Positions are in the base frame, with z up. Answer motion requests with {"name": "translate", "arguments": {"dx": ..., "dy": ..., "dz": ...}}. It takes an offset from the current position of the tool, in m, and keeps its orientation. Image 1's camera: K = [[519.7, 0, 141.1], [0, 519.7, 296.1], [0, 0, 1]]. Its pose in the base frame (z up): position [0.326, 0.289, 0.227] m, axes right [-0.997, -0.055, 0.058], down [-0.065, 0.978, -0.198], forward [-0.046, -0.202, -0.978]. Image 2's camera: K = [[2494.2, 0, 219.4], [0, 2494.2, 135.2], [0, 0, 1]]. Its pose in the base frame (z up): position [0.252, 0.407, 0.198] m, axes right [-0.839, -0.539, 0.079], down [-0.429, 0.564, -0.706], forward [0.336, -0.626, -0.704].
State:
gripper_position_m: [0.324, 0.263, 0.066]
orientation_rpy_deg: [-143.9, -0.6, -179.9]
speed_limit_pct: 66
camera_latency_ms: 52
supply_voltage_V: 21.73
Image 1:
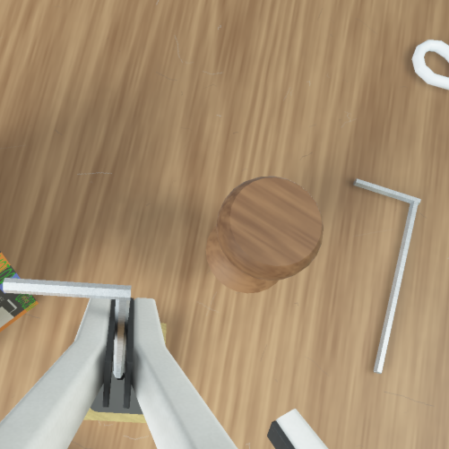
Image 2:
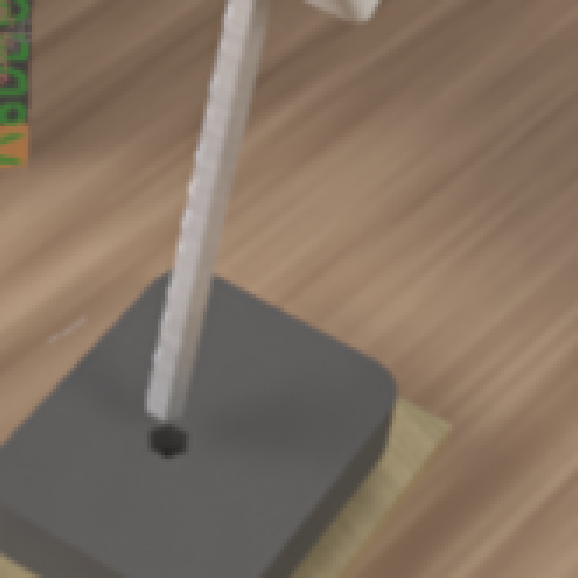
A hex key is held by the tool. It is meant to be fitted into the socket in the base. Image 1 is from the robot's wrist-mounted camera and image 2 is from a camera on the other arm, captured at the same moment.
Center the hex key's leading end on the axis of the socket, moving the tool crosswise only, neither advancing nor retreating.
{"name": "translate", "arguments": {"dx": -0.001, "dy": 0.000, "dz": 0.000}}
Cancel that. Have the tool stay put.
{"name": "translate", "arguments": {"dx": 0.000, "dy": 0.000, "dz": 0.000}}
